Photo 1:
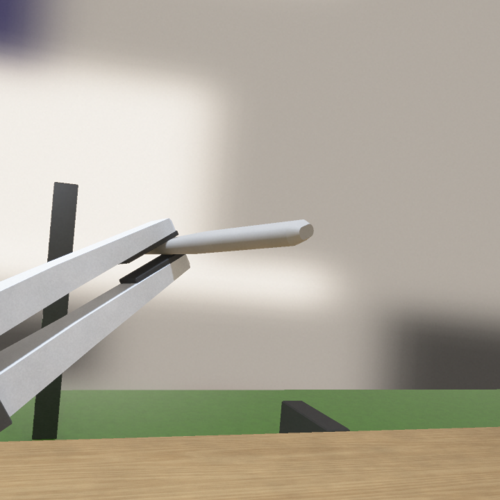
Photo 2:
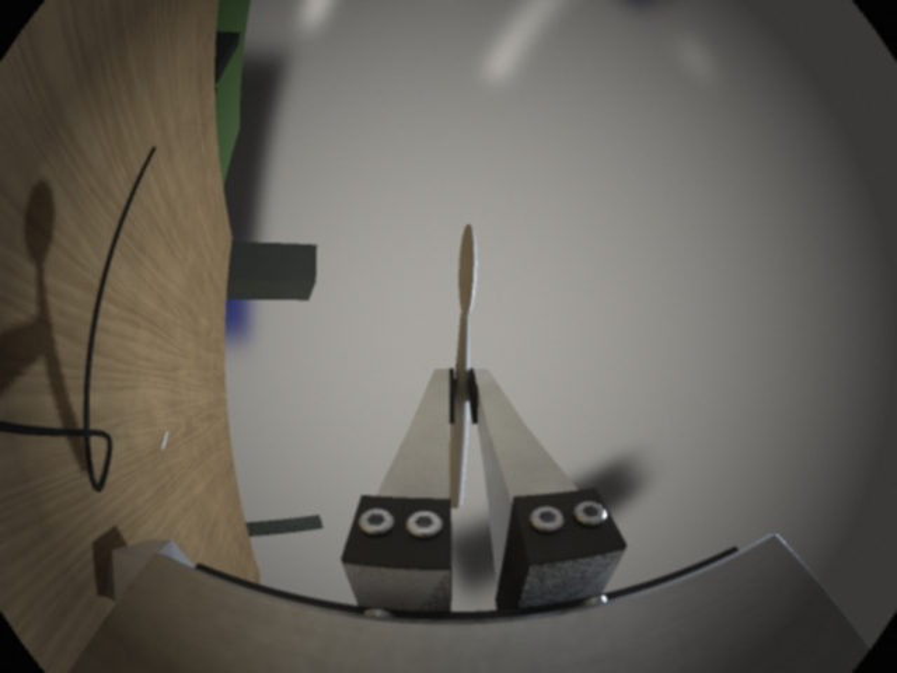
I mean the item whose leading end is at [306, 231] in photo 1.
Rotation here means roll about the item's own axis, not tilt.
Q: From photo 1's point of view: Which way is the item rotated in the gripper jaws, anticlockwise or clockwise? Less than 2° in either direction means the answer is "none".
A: Clockwise
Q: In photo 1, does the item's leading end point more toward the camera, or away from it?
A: Toward
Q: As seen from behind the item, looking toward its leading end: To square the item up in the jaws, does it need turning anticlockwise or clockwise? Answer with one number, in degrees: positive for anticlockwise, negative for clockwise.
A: -8
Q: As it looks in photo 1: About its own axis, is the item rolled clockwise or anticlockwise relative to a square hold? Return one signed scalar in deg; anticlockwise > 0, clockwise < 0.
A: -8
